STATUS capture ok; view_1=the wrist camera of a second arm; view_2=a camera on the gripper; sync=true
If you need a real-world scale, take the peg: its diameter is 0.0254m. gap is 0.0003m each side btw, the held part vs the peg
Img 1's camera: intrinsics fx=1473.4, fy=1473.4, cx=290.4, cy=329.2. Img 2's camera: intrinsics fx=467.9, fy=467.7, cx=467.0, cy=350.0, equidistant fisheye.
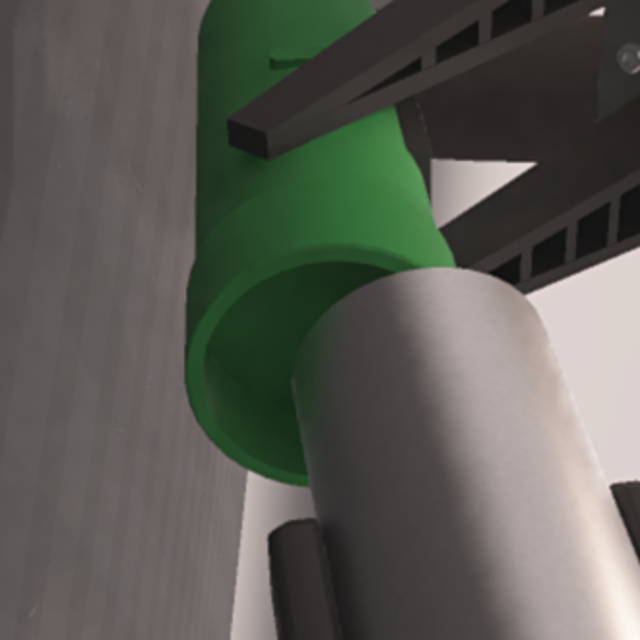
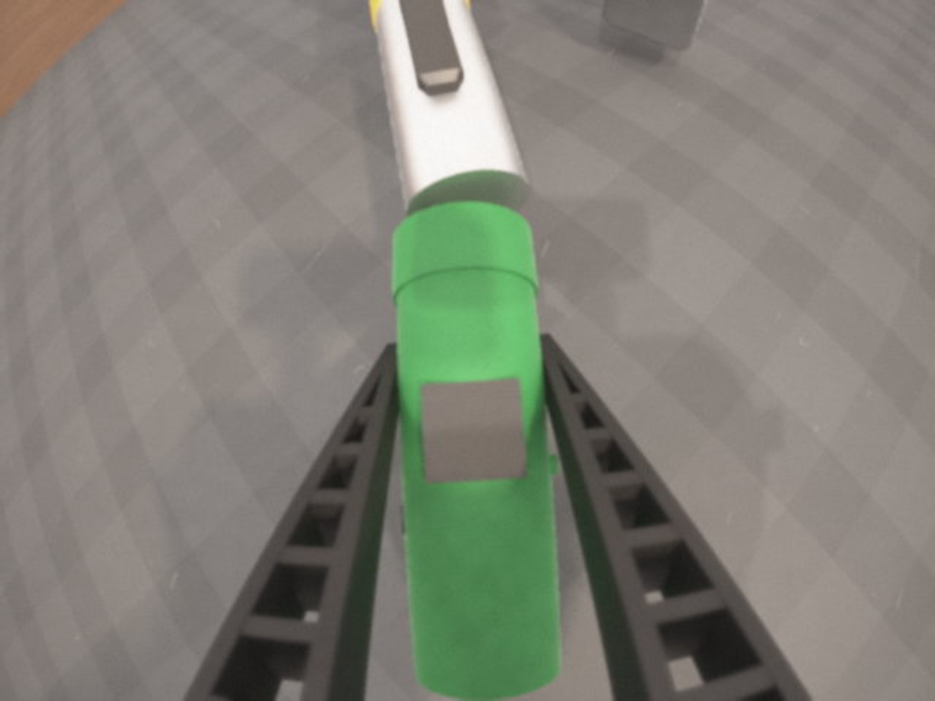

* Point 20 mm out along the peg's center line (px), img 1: (385, 248)
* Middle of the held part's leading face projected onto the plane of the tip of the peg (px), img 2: (458, 224)

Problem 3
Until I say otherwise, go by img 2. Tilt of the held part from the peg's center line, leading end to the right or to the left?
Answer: Right

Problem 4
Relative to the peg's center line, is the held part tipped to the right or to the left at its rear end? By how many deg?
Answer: 8° left
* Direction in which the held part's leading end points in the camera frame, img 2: [-0.06, -0.96, 0.26]
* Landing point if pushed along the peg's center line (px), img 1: (337, 397)
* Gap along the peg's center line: 3.5 mm
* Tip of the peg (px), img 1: (420, 370)
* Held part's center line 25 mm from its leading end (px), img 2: (468, 350)
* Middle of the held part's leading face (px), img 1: (332, 373)
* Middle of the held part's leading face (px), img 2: (462, 238)
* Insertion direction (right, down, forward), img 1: [0.12, 0.64, -0.76]

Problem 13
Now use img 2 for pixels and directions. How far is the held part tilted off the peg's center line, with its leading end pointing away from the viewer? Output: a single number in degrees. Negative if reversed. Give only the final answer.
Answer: +5

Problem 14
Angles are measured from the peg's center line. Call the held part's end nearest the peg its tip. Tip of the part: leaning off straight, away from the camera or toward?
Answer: Away
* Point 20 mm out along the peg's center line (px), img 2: (490, 295)
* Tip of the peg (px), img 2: (468, 204)
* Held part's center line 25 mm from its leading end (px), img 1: (316, 252)

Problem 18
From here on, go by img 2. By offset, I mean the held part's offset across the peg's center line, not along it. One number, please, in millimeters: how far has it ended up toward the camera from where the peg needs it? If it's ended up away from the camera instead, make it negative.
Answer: -8.1 mm

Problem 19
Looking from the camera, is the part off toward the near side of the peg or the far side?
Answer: Far side

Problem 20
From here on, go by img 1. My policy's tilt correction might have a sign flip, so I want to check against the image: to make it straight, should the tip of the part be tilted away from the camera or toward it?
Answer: The tip should be tilted away from the camera.

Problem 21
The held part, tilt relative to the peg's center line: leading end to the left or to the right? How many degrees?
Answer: 2° left

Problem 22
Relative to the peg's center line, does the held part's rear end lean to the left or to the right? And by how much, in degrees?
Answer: 2° right
